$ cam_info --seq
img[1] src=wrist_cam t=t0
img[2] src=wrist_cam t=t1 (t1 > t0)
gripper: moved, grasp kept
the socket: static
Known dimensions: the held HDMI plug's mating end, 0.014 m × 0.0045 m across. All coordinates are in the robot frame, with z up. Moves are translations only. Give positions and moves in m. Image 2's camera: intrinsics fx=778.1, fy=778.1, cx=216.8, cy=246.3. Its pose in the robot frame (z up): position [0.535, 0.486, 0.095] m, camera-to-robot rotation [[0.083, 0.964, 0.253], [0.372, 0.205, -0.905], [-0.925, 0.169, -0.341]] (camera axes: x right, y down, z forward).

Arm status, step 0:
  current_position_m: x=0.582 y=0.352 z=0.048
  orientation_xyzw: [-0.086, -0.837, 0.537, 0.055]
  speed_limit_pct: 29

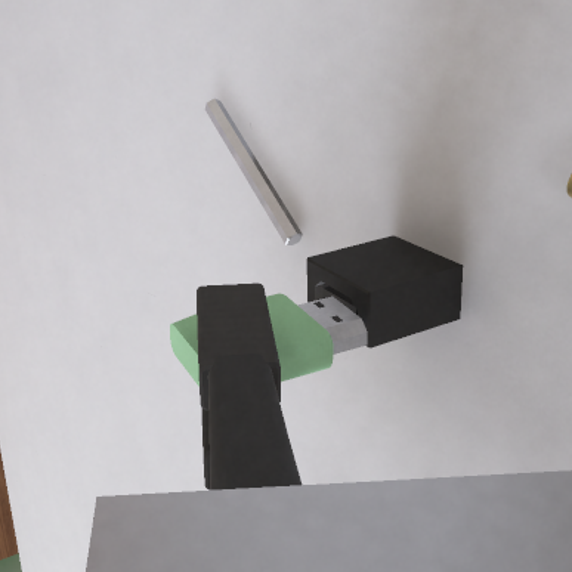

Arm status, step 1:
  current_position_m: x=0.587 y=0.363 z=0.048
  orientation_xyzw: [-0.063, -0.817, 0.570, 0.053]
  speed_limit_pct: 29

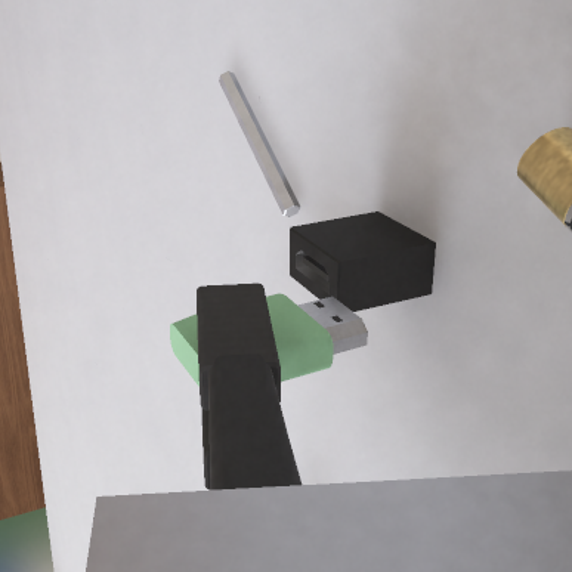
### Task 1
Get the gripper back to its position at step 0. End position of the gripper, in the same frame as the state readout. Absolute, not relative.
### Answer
x=0.582 y=0.352 z=0.048

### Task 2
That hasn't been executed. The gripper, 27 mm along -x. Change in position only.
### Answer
x=-0.027 y=0.000 z=0.000
